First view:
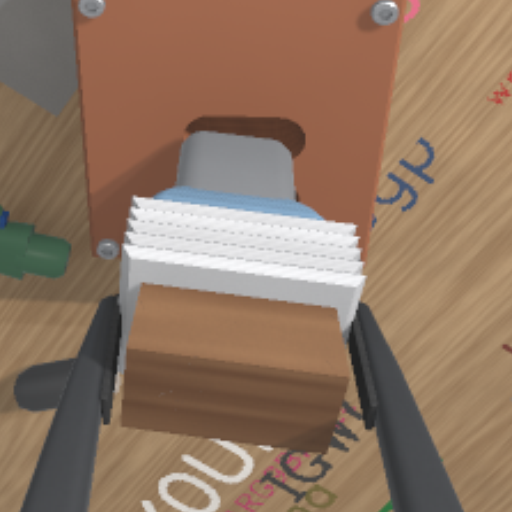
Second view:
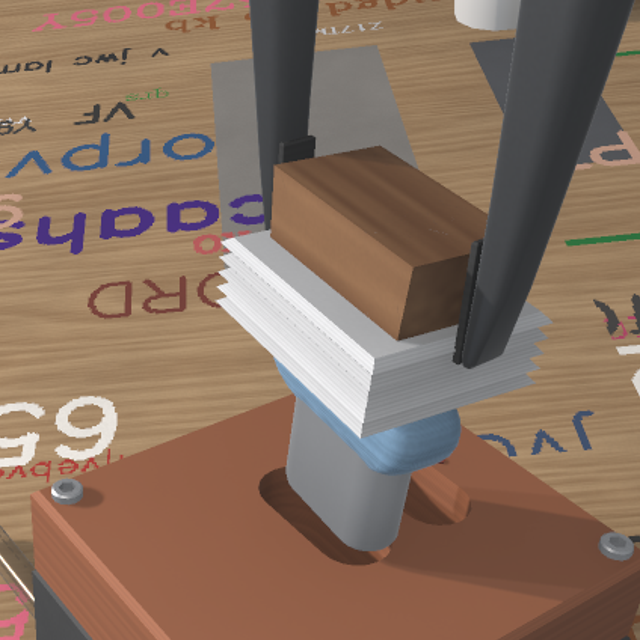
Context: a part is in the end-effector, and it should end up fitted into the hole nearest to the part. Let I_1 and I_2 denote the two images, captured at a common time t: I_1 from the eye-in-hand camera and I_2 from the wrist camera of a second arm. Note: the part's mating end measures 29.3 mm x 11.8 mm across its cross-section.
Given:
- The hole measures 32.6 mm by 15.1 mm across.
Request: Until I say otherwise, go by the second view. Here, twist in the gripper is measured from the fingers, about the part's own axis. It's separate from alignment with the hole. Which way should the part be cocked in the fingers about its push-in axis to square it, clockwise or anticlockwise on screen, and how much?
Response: anticlockwise, 5°

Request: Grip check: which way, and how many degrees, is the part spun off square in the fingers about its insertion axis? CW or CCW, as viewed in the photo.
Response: CW 5°

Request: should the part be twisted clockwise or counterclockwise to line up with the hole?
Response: counterclockwise

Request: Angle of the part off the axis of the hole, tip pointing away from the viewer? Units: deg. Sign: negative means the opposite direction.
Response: 1

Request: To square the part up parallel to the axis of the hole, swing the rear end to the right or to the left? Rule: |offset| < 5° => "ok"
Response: ok

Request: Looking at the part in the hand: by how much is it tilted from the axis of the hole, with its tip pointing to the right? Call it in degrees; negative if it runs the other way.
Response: -2

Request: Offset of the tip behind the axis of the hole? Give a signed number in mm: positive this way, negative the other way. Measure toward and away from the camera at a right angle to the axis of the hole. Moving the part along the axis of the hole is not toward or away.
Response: -0.1
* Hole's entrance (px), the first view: (244, 139)
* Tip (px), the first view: (236, 152)
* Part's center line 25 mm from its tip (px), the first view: (234, 225)
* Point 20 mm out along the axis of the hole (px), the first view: (246, 193)
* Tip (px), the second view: (339, 505)
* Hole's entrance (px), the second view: (323, 513)
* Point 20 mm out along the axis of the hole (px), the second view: (334, 432)
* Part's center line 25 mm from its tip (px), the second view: (358, 402)
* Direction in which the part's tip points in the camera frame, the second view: [-0.06, 0.80, 0.59]
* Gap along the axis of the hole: 2.8 mm
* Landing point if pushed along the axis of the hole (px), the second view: (337, 516)
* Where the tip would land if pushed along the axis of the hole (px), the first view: (236, 145)

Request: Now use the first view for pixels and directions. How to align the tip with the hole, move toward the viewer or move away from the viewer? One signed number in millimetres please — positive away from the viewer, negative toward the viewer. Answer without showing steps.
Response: -1.8
